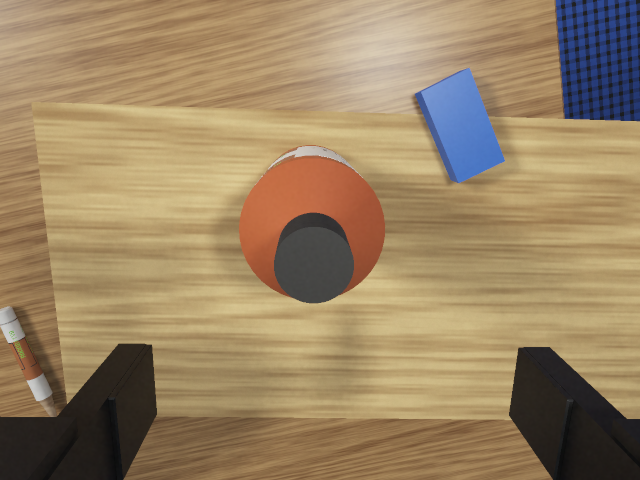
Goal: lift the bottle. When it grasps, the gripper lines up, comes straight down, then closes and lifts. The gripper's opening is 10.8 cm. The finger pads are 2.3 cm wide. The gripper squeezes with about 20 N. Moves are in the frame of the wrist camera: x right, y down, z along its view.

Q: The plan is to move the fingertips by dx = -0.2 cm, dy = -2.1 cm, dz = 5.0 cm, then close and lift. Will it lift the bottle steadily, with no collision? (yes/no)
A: no

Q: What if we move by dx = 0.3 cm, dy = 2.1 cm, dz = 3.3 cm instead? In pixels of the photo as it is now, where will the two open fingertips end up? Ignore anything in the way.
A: (196, 408) and (485, 409)

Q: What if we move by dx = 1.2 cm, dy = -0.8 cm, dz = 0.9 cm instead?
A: (204, 347) and (539, 349)
